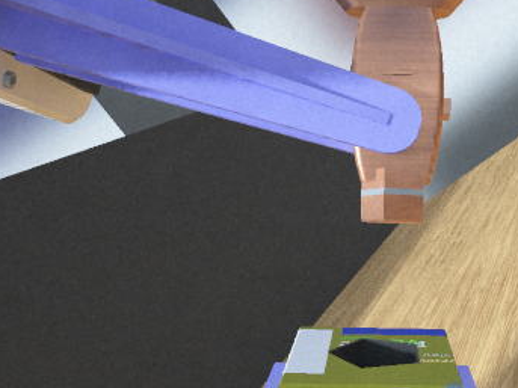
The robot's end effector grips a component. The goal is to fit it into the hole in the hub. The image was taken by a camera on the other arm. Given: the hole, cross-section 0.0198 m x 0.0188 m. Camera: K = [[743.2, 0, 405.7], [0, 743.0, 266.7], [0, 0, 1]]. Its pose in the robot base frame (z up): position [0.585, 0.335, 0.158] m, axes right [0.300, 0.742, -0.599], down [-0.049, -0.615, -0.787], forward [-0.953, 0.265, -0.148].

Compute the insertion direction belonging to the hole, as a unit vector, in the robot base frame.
[-0.25, -0.57, -0.78]

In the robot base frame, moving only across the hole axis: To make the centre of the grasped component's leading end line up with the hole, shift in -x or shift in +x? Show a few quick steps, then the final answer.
Move right ≈ -3.4 mm, along [0.27, 0.73, -0.62]
Move away from the camera ≈ -44.7 mm, along [-0.93, 0.37, 0.02]
x: -3.4 × 0.27 + -44.7 × -0.93 = 40.7 mm
Final answer: +x

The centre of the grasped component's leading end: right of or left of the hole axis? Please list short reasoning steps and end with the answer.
Tip at (395, 222), hole at (377, 352)
Gap along the axis ≈ 21.4 mm
Pushed straight in, it lands at (393, 301)
Its miss has a component of 14.0 px right
Scale that way ≈ 4.16 px/mm
Offset = 14.0 / 4.16 = 3.4 mm
Final answer: Right

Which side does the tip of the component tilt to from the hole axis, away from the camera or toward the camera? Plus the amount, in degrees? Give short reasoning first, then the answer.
If it were straight, the component would be seen about 82° from end-on
It's seen about 92° from end-on
Its tail end leans 92 - 82 = 10° away from the camera, so its tip points toward the camera
Final answer: Toward, 10 degrees

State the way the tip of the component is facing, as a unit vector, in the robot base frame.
[-0.07, -0.62, -0.78]

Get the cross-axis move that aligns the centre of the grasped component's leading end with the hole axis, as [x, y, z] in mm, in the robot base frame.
[40.6, -18.9, 1.0]

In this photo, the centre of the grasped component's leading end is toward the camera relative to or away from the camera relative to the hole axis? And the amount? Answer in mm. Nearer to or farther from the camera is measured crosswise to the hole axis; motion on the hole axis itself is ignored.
Away, 44.7 mm

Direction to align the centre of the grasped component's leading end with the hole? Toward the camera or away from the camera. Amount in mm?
Toward, 44.7 mm
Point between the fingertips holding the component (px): (418, 135)
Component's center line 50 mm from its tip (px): (398, 32)
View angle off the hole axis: 72 degrees
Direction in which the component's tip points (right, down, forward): [-0.02, 1.00, 0.02]
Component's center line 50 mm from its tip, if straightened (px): (400, 25)
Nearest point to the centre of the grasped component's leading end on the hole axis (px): (379, 252)
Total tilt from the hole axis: 10 degrees
